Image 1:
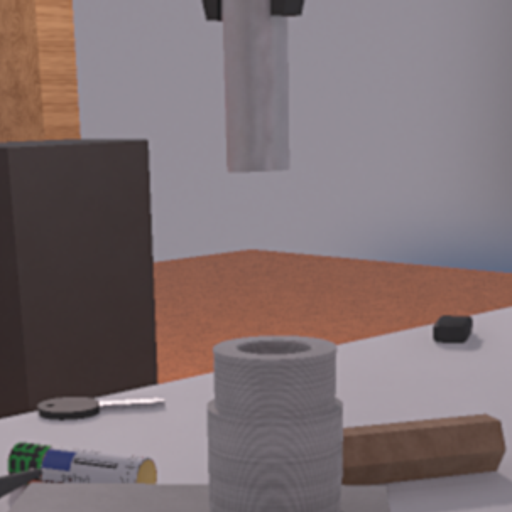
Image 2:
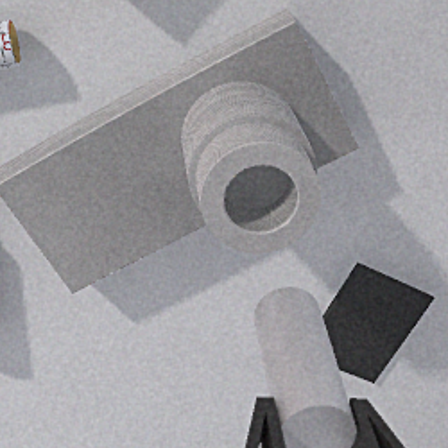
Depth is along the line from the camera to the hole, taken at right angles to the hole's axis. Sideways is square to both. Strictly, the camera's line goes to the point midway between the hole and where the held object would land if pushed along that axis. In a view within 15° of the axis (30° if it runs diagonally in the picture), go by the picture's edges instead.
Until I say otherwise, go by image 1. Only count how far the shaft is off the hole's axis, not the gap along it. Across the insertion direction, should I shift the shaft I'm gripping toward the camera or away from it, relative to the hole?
I should shift it away from the camera.
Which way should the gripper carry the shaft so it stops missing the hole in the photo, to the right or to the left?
It should carry it to the right.
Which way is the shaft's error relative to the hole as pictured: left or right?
Left
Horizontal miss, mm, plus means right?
-3.9 mm
